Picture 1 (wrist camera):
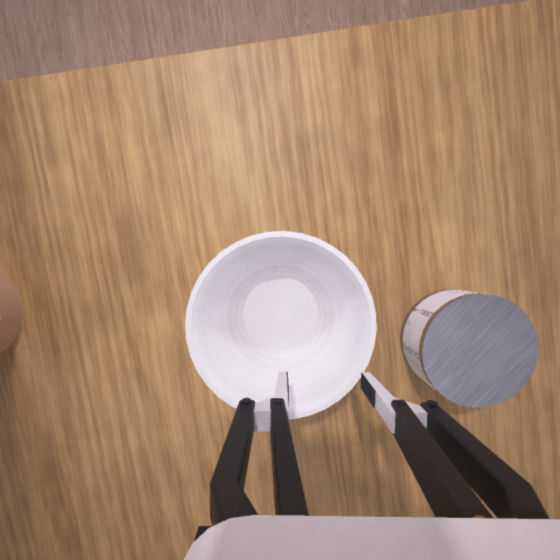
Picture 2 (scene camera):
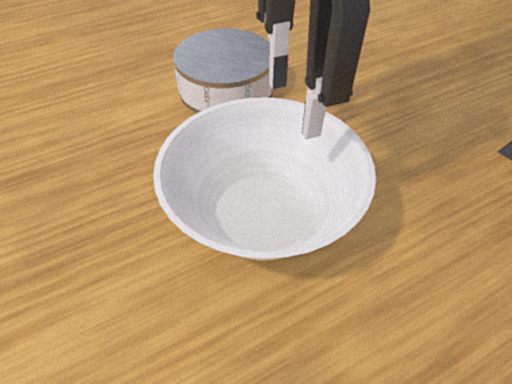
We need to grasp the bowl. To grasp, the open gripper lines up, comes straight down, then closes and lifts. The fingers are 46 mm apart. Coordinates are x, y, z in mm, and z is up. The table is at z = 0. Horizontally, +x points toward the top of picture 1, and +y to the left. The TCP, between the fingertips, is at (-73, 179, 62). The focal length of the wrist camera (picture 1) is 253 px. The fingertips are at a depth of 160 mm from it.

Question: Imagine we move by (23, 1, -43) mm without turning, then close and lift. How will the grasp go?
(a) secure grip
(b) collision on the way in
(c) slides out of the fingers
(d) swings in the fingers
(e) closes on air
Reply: b
